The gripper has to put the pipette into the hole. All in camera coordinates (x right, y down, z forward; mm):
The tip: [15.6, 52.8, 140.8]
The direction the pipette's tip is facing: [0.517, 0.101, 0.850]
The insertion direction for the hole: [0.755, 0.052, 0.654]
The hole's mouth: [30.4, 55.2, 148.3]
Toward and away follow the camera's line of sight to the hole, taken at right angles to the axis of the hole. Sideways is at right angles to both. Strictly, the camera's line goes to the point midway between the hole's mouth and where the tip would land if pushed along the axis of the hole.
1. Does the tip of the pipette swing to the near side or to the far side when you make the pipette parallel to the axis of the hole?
near side

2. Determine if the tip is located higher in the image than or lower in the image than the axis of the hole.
higher

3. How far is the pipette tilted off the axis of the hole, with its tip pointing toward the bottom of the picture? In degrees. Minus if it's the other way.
-5.3

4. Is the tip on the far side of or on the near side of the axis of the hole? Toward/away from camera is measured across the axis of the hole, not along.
far side
